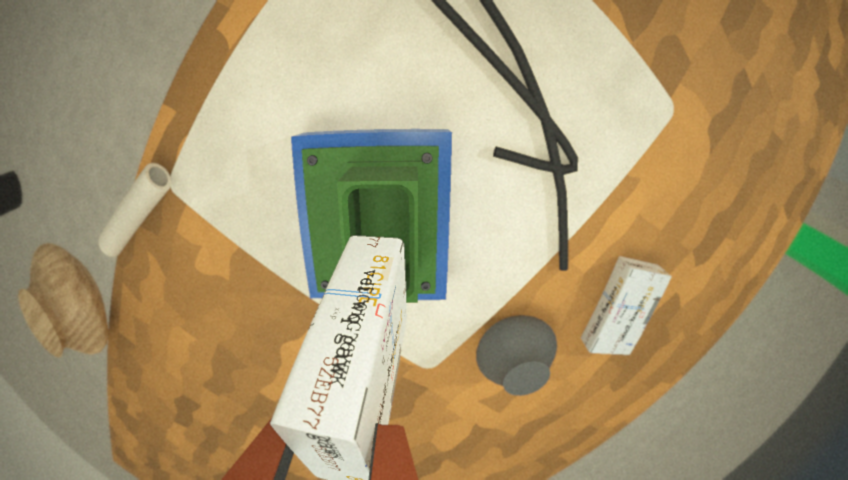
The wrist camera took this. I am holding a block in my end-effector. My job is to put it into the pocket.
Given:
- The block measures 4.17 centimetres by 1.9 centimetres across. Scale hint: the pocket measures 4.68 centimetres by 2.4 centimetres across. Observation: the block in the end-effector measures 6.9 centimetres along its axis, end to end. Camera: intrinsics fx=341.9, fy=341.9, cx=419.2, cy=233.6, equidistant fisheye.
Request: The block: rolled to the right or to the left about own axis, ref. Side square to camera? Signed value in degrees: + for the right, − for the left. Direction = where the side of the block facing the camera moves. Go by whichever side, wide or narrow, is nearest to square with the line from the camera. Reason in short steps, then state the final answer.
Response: Across its tip, its midline runs from [355, 281] to [405, 284]
Square to the camera, that would run from [355, 275] to [404, 290]
So it's rolled about 16° to the left
So: -16
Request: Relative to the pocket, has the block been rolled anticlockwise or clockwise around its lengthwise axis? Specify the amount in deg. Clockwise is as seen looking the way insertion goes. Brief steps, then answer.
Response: Across its tip, its midline runs from [355, 281] to [405, 284]
Matched to the pocket, that would run from [355, 281] to [405, 284]
So it's rolled about 0°
So: 0 deg
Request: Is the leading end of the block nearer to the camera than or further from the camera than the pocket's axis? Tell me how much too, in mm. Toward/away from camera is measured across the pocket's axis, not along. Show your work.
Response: Tip at [380, 283], pocket at [379, 246]
Gap along the axis ≈ 14.8 mm
Pushed straight in, it lands at [383, 265]
Its miss has a component of 17.3 px further from the camera
Scale that way ≈ 2.22 px/mm
Offset = 17.3 / 2.22 = 7.8 mm
So: Further, 7.8 mm
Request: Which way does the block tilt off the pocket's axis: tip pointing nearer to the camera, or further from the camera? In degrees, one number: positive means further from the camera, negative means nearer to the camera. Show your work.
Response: If it were straight, the block would be seen about 30° from end-on
It's seen about 44° from end-on
Its tail end leans 44 - 30 = 14° further from the camera, so its tip points nearer to the camera
So: -14
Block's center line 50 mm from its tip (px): [346, 402]
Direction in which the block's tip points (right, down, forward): [0.10, -0.56, 0.82]
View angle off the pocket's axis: 25 deg
